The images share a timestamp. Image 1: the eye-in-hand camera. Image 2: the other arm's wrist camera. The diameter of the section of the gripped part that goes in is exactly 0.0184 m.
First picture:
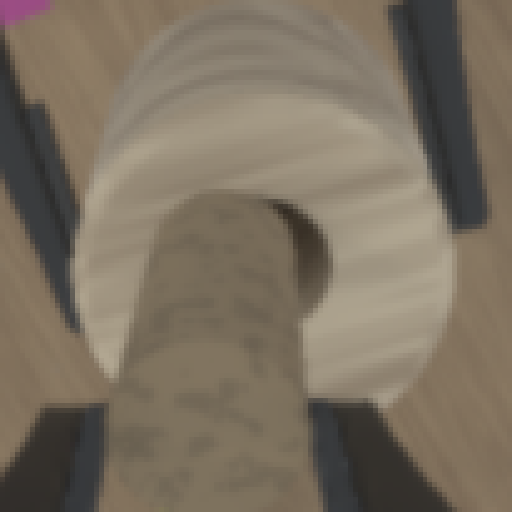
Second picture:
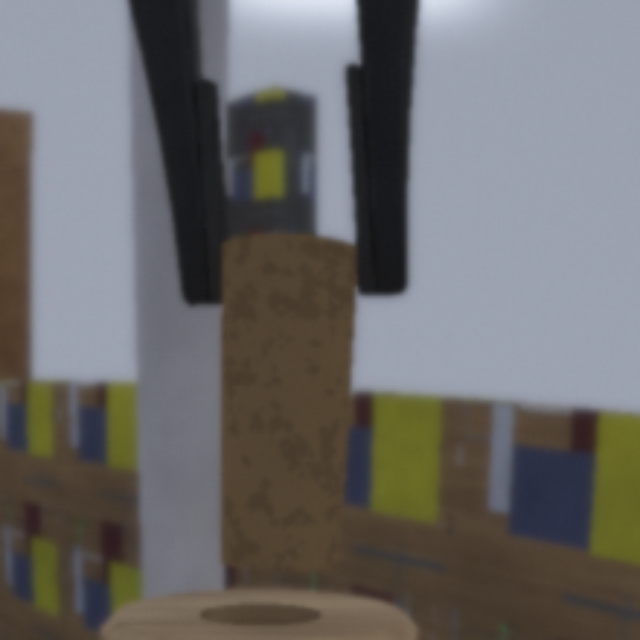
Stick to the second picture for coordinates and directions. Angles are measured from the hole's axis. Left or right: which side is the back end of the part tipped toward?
Right
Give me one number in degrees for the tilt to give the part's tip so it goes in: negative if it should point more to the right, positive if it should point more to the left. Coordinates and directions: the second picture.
-2°
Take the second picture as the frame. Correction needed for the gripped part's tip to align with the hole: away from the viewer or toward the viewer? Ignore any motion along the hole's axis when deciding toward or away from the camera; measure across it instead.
Away
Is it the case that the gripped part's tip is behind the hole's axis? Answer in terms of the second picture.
No
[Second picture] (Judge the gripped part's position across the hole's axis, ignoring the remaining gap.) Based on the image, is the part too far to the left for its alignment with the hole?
No
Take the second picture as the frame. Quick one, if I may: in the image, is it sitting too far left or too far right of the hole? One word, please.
right
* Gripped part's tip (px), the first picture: (223, 256)
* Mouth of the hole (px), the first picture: (258, 267)
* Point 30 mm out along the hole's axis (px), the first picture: (261, 365)
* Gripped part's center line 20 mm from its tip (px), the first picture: (217, 324)
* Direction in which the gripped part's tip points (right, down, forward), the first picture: [0.04, -0.35, 0.94]
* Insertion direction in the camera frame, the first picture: [0.01, -0.33, 0.94]
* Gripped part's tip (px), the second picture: (280, 563)
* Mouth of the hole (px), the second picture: (260, 614)
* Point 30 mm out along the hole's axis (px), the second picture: (260, 413)
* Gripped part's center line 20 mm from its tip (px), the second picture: (285, 424)
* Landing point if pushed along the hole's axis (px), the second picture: (279, 620)
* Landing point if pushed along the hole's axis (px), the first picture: (223, 233)
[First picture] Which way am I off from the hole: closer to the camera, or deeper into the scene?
Closer to the camera.
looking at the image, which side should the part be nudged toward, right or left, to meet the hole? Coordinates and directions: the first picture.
right
